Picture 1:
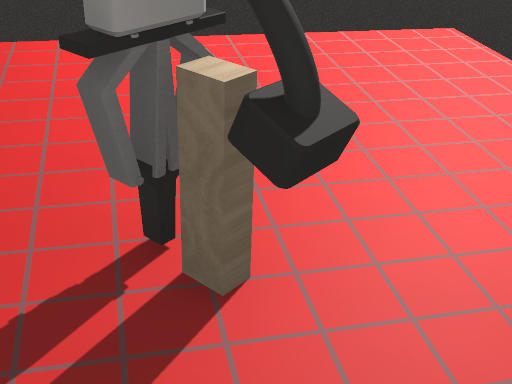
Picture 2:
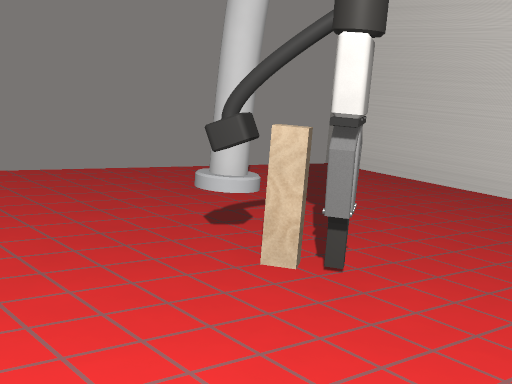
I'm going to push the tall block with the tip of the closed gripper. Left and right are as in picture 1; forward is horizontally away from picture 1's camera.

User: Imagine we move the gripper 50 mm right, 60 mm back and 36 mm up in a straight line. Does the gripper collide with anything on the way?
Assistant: Yes
